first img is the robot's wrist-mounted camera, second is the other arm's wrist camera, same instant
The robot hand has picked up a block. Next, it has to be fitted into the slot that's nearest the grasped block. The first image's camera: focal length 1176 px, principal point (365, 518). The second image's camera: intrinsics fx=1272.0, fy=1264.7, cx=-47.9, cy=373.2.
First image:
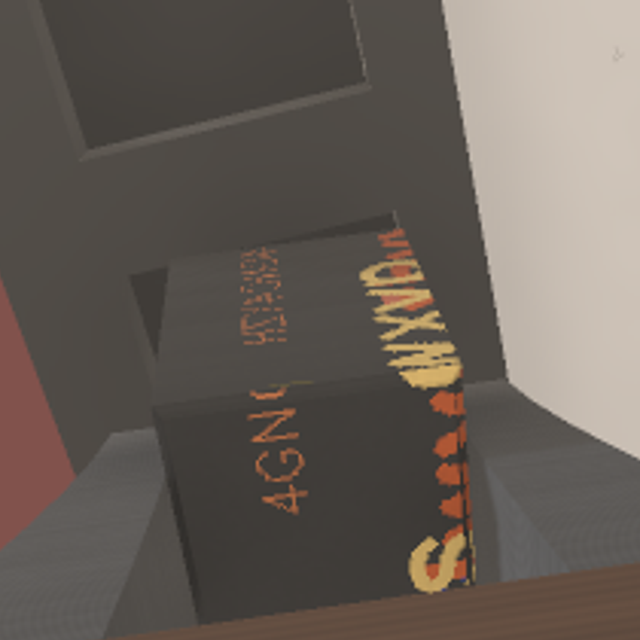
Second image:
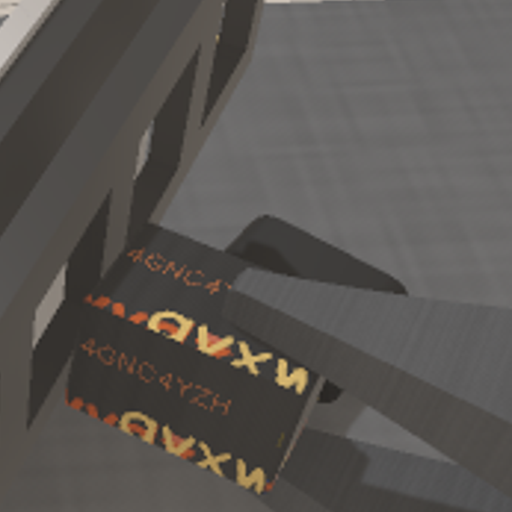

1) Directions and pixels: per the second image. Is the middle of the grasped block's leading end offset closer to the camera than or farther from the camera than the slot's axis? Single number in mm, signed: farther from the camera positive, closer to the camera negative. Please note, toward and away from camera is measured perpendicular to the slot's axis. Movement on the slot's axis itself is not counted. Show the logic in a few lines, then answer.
The second image: leading end at (102, 311), slot at (68, 311)
The first image: leading end at (301, 348), slot at (290, 377)
Let g be the gap along the axis, d the offset away from the second image's camera, and s the offset downward in the second image
s ≈ -1.9 mm
In the second image it looks 5.2 mm out along the axis: 0.98 g + 0.21 d = 5.2
In the first image it looks -3.0 mm out along the axis: 0.35 g - 0.76 d + 0.55 s = -3.0
Solving: g = 4.3 mm, d = 4.6 mm
So: +4.6
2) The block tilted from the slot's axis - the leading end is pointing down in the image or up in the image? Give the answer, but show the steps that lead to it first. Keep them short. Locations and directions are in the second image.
Leading end at (102, 311)
30 mm back along its center line: (275, 385)
If it were straight, that would be at (280, 374)
The difference has a component of 12.2 px down in the image
At about 6.38 px/mm, that's 12.2 / 6.38 = 1.9 mm
Its tail end leans asin(1.9 / 30) = 4° that way, so its leading end points up in the image
So: Up
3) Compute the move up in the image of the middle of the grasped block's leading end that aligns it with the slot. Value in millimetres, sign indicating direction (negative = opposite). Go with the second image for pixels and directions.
-1.9
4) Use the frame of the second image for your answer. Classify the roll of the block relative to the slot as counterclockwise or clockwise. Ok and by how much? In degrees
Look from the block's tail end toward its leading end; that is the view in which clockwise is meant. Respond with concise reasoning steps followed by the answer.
Across its leading end, its midline runs from (92, 357) to (113, 262)
Matched to the slot, that would run from (95, 352) to (110, 266)
So it's rolled about 6° clockwise
So: 6° clockwise
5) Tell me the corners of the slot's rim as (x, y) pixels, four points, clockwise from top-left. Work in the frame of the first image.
(116, 278), (395, 211), (449, 466), (197, 524)
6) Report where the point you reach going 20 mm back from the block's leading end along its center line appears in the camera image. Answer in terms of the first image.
(313, 433)
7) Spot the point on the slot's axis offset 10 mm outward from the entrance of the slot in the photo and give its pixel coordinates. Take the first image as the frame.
(291, 411)
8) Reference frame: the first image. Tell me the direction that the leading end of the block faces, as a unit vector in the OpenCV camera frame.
[-0.10, -0.50, 0.86]
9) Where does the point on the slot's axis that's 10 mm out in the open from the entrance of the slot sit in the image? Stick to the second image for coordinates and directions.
(126, 332)
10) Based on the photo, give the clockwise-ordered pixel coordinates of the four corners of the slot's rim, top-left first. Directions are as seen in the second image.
(112, 186), (96, 311), (26, 432), (35, 311)
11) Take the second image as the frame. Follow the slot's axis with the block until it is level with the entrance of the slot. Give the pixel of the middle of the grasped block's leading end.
(78, 302)
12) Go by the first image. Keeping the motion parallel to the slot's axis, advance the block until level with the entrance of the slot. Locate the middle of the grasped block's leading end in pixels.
(300, 335)
